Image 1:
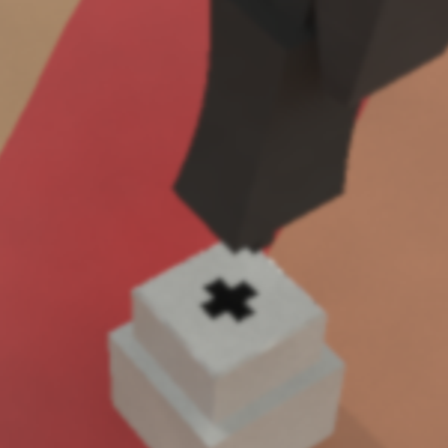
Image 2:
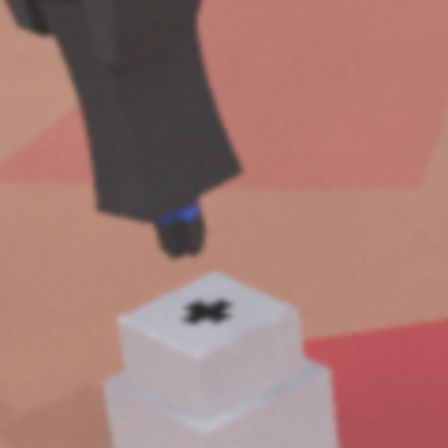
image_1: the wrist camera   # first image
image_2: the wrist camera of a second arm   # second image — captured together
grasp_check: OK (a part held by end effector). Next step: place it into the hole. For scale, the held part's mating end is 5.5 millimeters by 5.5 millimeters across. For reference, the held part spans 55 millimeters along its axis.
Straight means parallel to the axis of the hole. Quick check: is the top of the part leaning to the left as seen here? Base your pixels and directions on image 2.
Yes.
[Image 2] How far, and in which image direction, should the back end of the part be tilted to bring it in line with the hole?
7° to the right
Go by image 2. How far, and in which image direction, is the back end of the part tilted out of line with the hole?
7° to the left
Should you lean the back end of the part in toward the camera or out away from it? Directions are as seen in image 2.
toward
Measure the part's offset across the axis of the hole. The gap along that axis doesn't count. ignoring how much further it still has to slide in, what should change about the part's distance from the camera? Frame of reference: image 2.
make it farther
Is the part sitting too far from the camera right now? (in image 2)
No
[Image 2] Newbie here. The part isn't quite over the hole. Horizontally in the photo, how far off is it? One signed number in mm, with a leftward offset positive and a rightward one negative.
+1.4 mm
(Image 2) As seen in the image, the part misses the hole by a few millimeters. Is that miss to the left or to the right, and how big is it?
To the left, 1.4 mm
